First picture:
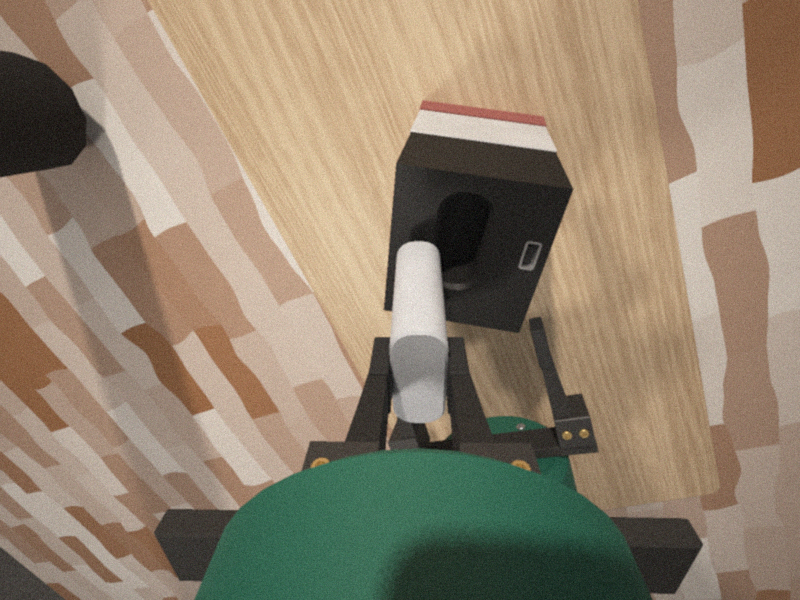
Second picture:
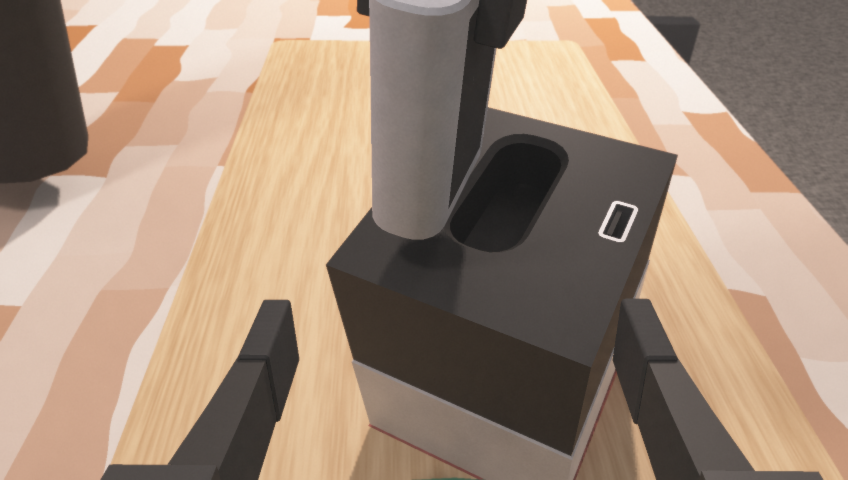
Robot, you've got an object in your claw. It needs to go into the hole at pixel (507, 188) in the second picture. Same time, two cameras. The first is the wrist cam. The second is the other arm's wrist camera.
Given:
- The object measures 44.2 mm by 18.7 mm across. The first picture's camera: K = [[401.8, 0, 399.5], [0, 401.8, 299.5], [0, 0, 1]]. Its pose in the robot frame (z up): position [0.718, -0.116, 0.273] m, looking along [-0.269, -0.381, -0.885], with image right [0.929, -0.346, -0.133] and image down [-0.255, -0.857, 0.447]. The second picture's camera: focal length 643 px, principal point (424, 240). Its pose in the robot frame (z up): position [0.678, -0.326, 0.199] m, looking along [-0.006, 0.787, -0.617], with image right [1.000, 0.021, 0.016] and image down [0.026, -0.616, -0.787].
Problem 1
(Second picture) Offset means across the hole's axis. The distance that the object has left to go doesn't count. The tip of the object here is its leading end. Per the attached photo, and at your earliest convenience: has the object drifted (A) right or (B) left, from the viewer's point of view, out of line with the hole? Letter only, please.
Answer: B
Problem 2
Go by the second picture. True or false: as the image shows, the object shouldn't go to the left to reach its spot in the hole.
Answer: True
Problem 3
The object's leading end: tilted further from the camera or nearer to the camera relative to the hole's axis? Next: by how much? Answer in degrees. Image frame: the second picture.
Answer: further, 1°
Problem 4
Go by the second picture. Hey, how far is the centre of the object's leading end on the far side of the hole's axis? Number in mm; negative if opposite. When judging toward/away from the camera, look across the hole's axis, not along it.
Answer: -8.2
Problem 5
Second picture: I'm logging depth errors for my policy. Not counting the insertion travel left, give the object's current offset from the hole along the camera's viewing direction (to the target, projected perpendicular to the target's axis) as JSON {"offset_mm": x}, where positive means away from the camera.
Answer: {"offset_mm": -8.2}
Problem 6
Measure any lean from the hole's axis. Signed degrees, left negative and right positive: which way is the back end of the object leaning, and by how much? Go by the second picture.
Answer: +7°
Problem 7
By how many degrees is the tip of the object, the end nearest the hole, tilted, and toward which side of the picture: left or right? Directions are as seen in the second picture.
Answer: 7° to the left
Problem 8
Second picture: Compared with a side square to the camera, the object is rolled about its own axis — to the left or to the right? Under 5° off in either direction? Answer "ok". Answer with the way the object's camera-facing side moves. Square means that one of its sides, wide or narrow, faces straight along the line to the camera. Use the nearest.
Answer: left
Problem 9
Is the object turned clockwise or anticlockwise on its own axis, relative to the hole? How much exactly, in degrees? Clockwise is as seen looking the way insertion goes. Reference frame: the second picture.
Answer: anticlockwise, 7°
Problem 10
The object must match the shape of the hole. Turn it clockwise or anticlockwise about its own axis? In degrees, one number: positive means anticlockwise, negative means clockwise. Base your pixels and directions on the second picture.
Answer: -7
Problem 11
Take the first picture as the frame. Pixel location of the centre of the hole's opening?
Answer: (459, 245)
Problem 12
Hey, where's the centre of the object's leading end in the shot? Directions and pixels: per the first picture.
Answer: (418, 284)
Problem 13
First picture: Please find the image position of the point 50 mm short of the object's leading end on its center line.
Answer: (418, 361)
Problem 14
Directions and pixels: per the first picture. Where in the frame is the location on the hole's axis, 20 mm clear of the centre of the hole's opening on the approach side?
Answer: (457, 269)
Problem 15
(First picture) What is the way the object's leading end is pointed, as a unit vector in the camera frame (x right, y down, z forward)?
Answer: [0.03, -0.58, 0.81]
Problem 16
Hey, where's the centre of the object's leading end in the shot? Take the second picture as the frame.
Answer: (429, 180)
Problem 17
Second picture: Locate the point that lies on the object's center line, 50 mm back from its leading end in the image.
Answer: (443, 3)
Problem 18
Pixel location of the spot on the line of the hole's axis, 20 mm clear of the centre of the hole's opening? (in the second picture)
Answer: (509, 132)
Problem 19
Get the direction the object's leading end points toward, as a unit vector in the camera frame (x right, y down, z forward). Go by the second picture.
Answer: [-0.05, 0.66, 0.75]
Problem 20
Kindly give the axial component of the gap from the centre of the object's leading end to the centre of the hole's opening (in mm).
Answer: 11.4 mm
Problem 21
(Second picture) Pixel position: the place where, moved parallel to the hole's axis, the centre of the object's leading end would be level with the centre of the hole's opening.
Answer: (432, 211)
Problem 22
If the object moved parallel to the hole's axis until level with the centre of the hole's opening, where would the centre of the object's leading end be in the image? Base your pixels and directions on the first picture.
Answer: (421, 270)
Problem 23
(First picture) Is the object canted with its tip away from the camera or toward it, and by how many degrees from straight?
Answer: Tip away from the camera, 3°
